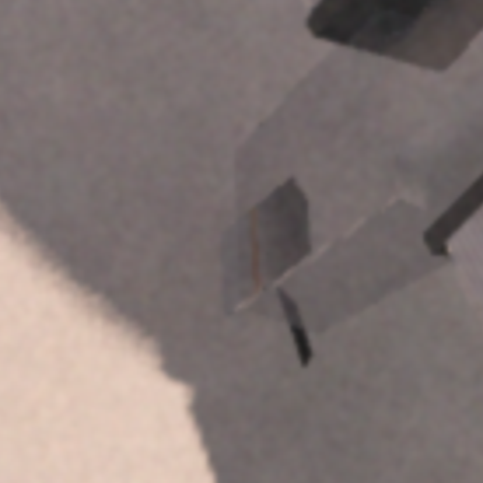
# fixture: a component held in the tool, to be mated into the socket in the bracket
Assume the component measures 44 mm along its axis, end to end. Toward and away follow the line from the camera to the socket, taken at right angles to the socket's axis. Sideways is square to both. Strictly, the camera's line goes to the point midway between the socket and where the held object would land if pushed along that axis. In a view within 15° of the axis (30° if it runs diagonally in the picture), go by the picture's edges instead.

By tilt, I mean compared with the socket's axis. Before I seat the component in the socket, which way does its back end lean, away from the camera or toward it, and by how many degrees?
Toward the camera, by 5 degrees.

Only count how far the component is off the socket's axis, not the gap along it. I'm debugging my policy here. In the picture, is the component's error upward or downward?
Upward

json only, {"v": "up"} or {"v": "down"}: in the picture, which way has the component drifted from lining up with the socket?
{"v": "up"}

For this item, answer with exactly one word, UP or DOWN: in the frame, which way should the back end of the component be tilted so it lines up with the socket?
UP

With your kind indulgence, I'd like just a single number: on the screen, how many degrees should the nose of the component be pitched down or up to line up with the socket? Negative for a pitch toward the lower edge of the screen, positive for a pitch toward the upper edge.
-3°

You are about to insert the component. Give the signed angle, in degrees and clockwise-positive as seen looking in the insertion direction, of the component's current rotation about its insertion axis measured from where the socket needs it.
+11°

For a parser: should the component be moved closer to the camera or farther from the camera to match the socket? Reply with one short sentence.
It should be moved farther from the camera.

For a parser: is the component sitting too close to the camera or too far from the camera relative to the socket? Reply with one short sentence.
It is too close to the camera.

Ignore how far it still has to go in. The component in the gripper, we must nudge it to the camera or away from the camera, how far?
Away from the camera, 8.7 mm.
